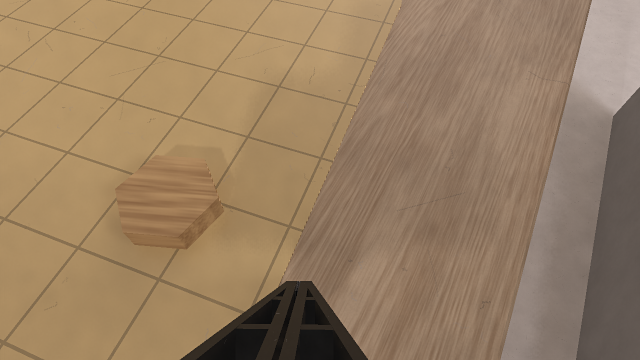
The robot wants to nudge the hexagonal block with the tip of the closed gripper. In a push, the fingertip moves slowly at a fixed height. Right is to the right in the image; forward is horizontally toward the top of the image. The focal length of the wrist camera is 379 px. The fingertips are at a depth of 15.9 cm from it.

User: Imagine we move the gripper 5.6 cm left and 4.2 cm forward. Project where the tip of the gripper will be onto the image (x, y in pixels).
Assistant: (185, 213)

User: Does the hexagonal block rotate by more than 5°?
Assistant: No
